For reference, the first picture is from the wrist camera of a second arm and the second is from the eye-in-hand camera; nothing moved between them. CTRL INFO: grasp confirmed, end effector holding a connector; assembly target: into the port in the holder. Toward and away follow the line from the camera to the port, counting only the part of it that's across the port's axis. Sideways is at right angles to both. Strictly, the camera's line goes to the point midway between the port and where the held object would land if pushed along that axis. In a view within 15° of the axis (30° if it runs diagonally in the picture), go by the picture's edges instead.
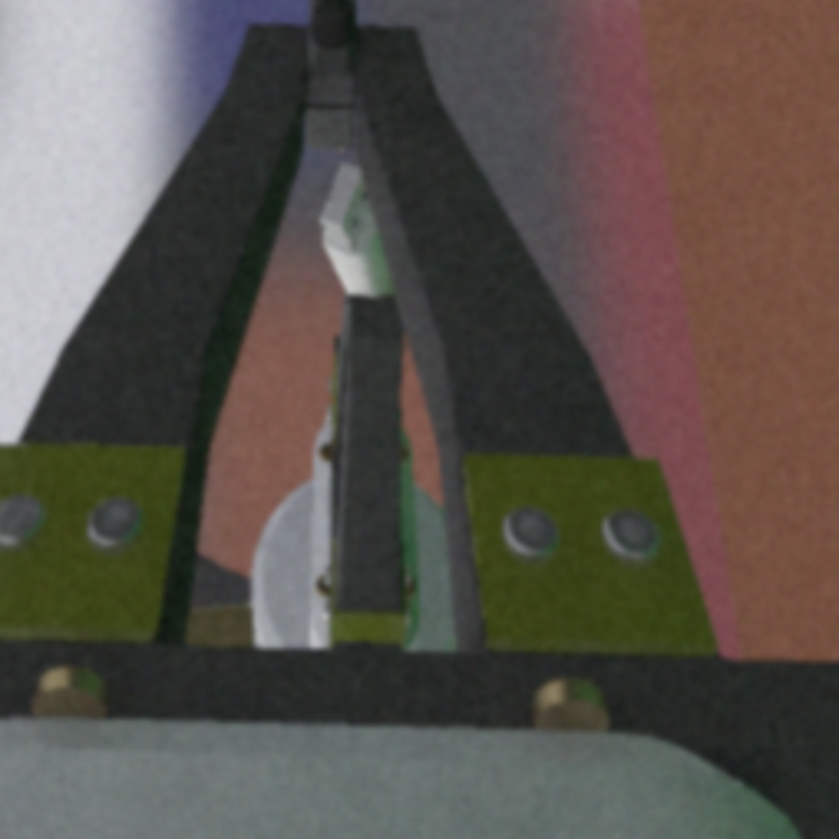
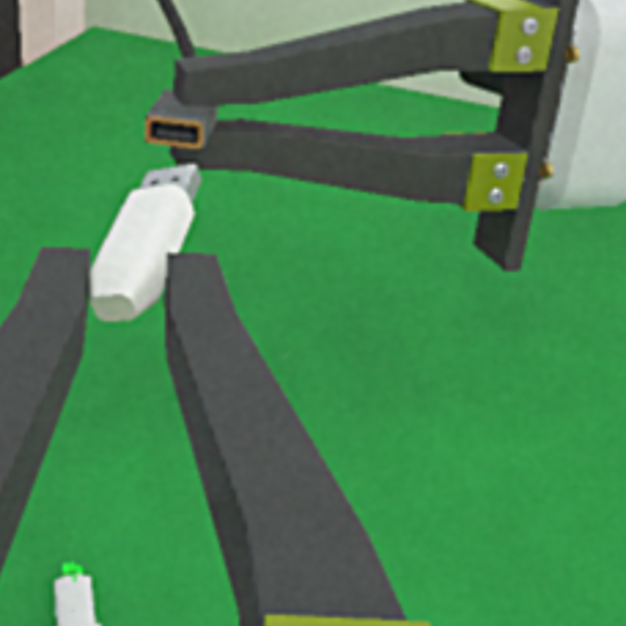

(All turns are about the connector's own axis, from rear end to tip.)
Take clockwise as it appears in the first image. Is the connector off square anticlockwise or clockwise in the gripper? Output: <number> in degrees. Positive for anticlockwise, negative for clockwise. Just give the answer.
-23
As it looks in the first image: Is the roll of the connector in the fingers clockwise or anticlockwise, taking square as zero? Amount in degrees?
23 deg clockwise
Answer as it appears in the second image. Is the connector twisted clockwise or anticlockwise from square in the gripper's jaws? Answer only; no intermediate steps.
Anticlockwise
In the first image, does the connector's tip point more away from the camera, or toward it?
Toward
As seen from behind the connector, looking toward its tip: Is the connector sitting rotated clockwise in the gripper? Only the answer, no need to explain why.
No
